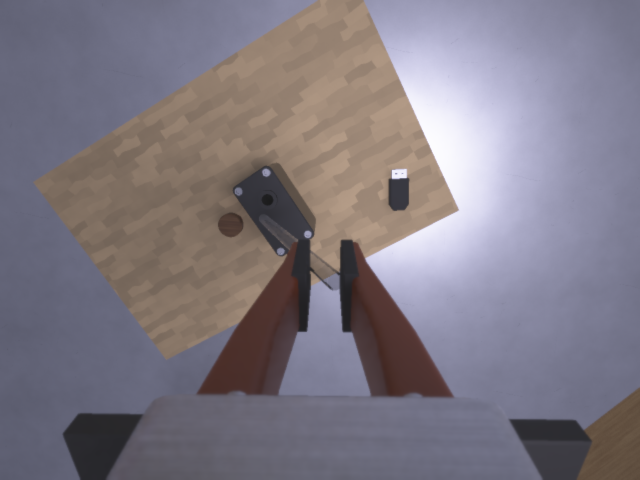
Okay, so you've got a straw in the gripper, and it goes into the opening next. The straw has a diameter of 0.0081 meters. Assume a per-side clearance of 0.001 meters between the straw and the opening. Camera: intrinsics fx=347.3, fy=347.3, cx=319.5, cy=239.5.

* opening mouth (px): (267, 199)
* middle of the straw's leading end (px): (263, 218)
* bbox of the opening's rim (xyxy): [261, 194, 273, 205]
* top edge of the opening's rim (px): (267, 194)
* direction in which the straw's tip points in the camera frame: [-0.34, -0.22, 0.92]
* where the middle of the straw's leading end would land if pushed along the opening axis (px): (263, 218)
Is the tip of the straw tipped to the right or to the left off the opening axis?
left
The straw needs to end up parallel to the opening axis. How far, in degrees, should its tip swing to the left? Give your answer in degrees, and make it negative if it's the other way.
-20.6
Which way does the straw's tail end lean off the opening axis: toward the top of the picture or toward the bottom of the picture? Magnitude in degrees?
1.3° up
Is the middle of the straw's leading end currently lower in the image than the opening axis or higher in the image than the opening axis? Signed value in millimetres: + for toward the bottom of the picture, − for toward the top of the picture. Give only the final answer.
15.9
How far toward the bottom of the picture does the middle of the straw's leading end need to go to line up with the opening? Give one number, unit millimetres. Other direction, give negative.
-15.9
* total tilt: 20.7°
